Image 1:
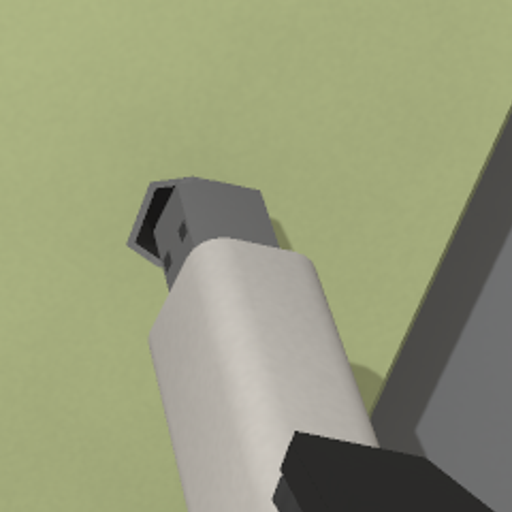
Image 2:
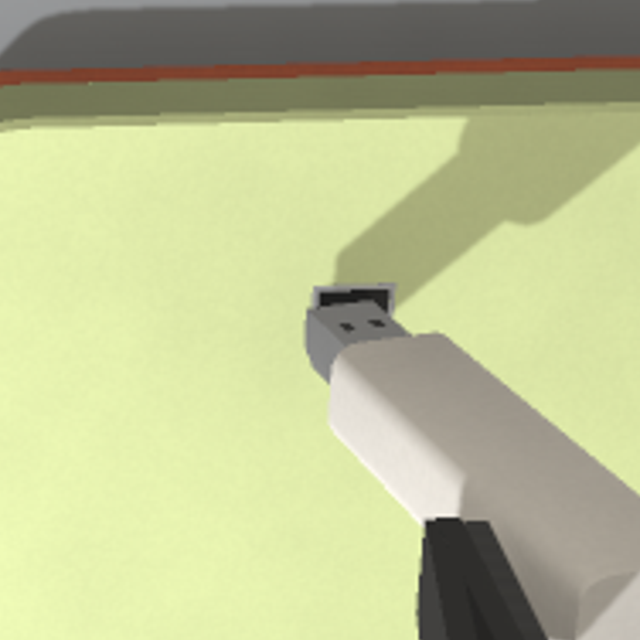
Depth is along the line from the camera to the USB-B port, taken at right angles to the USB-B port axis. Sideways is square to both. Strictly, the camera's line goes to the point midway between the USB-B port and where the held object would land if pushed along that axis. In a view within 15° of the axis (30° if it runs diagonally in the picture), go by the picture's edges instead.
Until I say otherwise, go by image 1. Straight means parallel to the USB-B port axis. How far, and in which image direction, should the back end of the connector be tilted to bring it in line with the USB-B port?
7° to the right

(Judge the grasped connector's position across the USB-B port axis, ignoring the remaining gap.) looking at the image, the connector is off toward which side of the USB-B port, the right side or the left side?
the right side

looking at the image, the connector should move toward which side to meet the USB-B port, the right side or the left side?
the left side

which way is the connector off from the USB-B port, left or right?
right

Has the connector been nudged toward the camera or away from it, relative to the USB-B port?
Toward it

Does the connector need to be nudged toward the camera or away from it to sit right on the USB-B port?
Away from it

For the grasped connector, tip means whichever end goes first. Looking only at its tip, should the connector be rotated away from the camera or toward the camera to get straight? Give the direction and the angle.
Away from the camera, 8°

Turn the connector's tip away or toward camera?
away

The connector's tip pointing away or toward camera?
toward
